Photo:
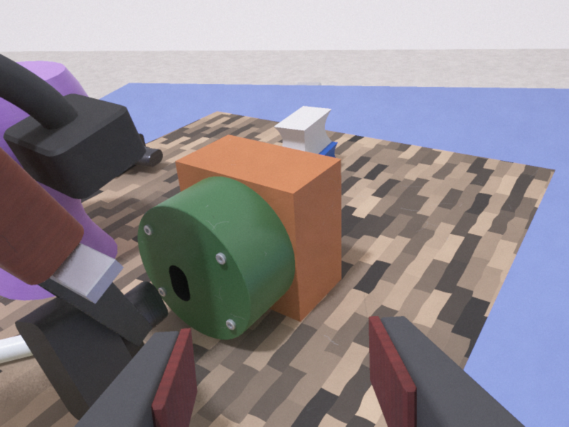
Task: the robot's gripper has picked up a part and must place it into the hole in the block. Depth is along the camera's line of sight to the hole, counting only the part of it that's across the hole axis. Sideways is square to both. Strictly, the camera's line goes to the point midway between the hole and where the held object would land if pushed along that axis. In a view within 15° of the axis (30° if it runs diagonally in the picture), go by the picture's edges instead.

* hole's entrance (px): [179, 283]
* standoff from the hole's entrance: 18.5 mm
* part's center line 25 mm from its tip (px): [118, 327]
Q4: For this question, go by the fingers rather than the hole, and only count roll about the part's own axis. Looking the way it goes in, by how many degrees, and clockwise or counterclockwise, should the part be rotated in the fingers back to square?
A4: It should be rotated 22° clockwise back to square.
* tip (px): [155, 299]
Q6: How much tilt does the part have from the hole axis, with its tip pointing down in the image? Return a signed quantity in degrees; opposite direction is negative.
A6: -1
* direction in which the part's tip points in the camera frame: [0.57, -0.45, 0.69]
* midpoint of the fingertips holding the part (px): [127, 326]
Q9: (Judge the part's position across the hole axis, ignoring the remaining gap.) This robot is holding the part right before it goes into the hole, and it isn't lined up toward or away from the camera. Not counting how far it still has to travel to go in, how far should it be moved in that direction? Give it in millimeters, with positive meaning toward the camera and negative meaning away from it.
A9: -2.1 mm
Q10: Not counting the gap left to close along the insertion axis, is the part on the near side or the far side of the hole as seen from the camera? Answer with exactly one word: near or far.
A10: near
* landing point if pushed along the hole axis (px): [180, 281]
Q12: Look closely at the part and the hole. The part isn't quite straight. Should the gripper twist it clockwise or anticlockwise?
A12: clockwise
